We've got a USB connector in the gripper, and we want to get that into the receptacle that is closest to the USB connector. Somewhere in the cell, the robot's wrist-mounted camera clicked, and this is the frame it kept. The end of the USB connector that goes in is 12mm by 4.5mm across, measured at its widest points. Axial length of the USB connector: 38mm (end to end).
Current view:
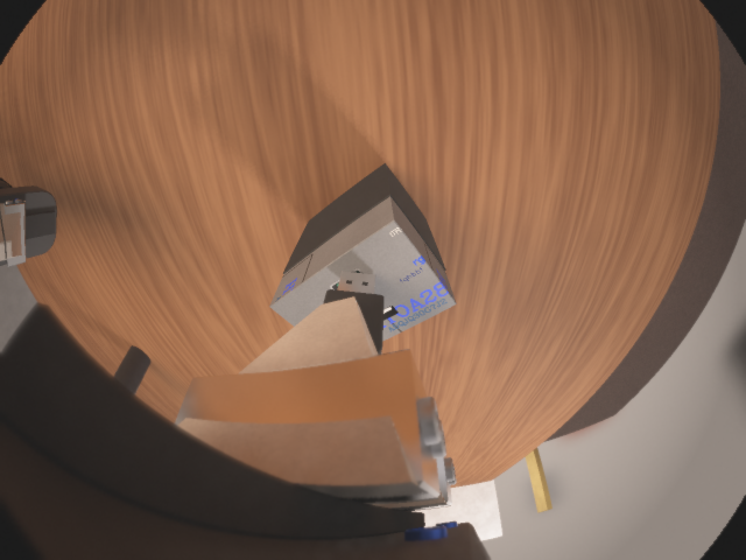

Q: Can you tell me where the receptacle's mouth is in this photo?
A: [348, 283]
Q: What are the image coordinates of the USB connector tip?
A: [358, 277]
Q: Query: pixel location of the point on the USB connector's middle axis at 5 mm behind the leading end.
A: [357, 286]
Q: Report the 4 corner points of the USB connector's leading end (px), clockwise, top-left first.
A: [341, 270], [375, 274], [374, 284], [341, 280]
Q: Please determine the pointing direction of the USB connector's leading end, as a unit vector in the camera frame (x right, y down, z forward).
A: [0.05, -0.63, 0.78]
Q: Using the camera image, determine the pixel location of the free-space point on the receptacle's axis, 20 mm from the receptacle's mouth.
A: [343, 323]
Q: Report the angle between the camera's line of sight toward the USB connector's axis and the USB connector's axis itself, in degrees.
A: 39°
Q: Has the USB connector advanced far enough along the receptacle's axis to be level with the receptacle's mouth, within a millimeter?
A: Yes
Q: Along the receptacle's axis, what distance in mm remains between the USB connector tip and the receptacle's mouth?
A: 0.5 mm
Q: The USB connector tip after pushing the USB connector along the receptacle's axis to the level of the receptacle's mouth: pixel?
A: [358, 276]
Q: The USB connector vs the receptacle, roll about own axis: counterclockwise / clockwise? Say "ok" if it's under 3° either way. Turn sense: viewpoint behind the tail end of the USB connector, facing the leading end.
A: Clockwise
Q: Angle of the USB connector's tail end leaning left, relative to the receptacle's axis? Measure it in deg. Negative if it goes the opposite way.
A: 2
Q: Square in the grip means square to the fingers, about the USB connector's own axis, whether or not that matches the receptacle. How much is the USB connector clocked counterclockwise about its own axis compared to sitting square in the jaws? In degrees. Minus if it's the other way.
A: -23
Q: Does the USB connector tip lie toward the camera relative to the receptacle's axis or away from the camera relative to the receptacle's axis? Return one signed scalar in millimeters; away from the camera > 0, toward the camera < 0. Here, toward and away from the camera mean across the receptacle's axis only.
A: -3.3
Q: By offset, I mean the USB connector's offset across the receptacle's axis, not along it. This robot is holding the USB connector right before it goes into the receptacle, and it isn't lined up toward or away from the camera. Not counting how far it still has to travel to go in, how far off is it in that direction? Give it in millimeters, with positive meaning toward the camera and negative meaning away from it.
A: +3.3 mm
